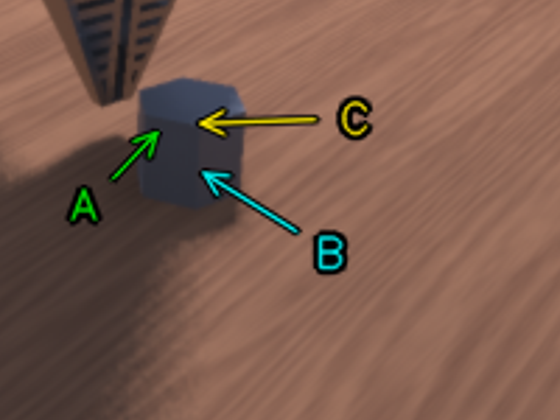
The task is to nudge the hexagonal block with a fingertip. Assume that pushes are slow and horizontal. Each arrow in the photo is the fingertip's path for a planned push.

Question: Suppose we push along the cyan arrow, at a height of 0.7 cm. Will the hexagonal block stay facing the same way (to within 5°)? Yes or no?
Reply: Yes
